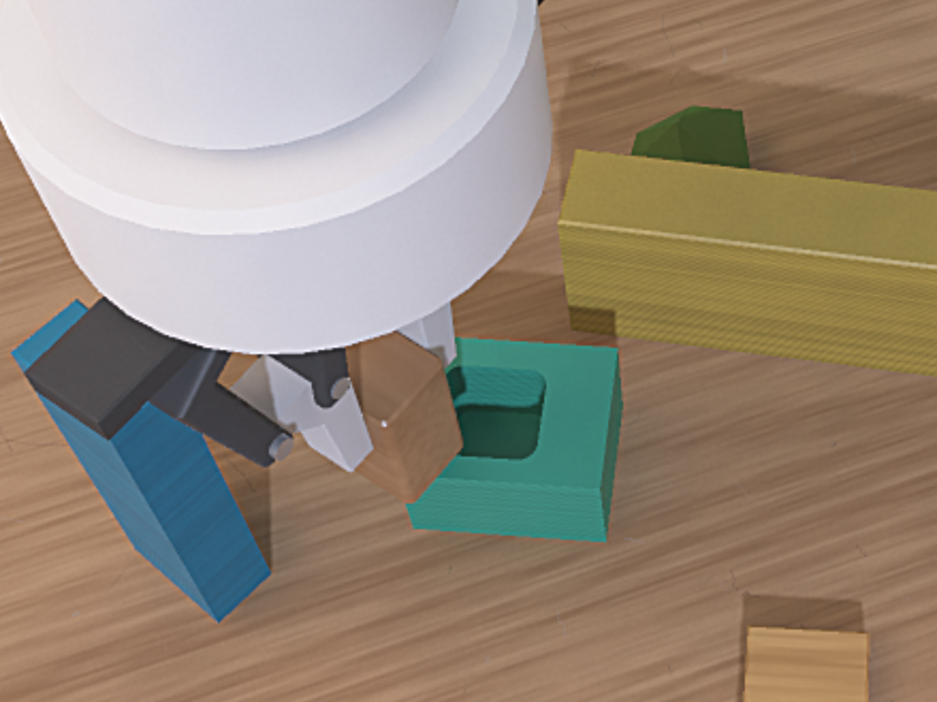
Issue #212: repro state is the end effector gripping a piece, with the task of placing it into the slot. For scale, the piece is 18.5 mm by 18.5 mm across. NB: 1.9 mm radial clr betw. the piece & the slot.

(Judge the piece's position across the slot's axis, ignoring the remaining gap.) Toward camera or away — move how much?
8 mm away from the camera.
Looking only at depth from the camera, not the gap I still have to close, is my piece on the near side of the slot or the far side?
It's on the near side.
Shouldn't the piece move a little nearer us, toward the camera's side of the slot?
No
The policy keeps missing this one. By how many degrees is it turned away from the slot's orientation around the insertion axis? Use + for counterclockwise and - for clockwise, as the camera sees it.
-30°
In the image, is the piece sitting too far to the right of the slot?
No
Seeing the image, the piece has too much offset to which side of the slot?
The left
